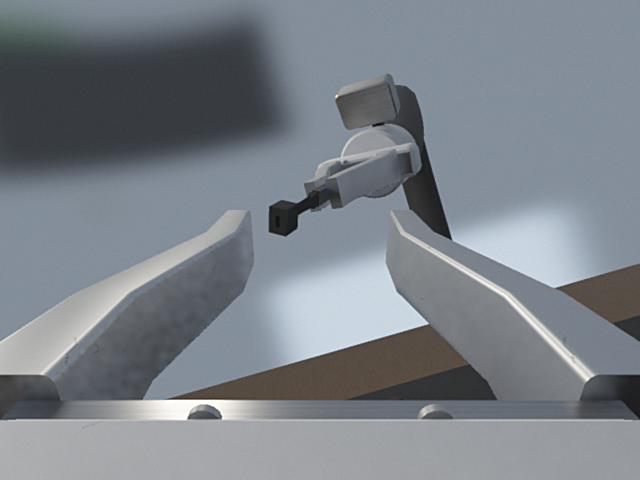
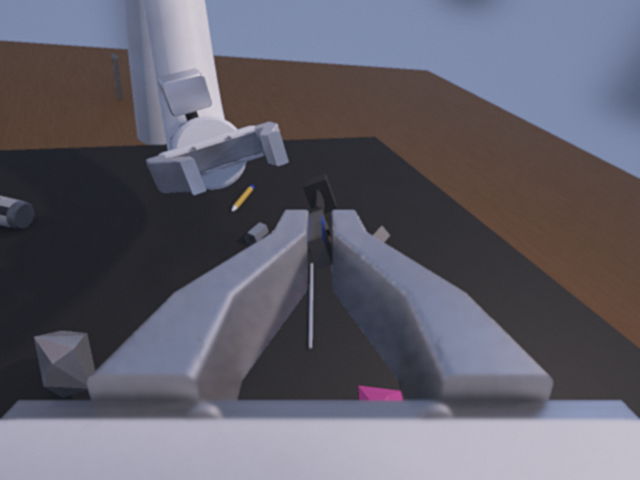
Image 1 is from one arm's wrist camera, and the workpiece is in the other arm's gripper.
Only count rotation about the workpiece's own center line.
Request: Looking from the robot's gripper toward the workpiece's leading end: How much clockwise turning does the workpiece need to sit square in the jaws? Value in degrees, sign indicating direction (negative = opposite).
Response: 20

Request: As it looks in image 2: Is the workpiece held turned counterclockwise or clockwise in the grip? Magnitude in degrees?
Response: counterclockwise, 20°

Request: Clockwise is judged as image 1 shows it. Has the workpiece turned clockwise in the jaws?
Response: yes
